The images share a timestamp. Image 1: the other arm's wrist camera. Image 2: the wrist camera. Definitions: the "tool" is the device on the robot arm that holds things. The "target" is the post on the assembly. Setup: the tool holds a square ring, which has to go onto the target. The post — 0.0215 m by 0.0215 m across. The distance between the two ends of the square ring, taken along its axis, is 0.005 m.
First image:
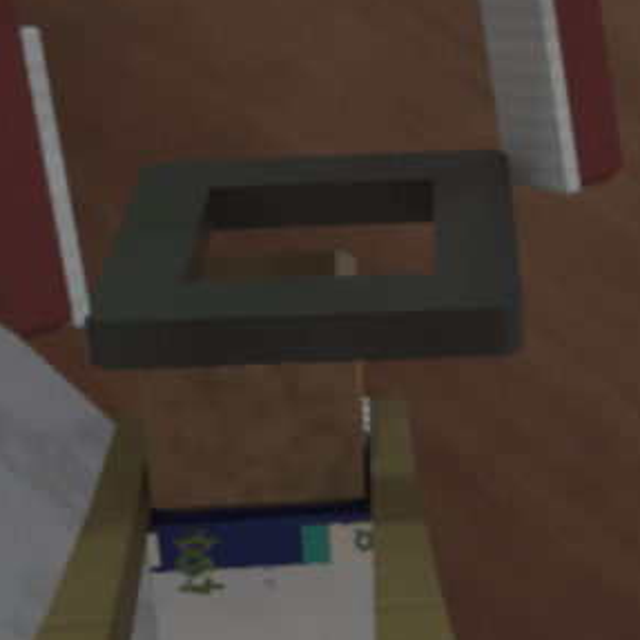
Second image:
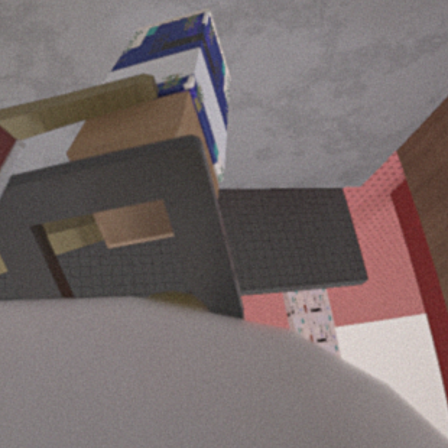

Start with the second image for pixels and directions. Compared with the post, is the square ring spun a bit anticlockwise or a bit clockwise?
clockwise
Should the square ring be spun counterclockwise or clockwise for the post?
Counterclockwise
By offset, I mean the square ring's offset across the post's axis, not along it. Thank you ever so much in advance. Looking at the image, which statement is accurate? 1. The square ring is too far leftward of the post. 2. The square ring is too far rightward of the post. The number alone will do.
1
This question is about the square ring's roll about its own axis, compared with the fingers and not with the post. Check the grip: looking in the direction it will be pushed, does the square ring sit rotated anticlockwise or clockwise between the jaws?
It sits rotated clockwise between the jaws.
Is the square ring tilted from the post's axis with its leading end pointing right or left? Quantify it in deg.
left, 3 deg
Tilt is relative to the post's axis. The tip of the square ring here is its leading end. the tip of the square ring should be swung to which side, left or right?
right
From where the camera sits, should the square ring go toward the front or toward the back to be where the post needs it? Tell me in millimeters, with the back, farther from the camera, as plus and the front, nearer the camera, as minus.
-9.3 mm
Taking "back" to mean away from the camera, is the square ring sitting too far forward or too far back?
too far back
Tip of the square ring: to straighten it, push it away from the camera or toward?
Toward
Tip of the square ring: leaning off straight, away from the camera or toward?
Away
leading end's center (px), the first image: (318, 272)
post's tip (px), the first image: (249, 294)
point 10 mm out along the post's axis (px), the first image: (242, 206)
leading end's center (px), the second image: (118, 252)
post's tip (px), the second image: (139, 197)
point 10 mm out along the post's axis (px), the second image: (129, 229)
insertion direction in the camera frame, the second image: [0.18, -0.51, 0.84]
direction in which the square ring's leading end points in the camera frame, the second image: [0.11, -0.49, 0.86]
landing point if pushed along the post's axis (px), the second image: (124, 235)
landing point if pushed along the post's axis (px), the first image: (321, 318)
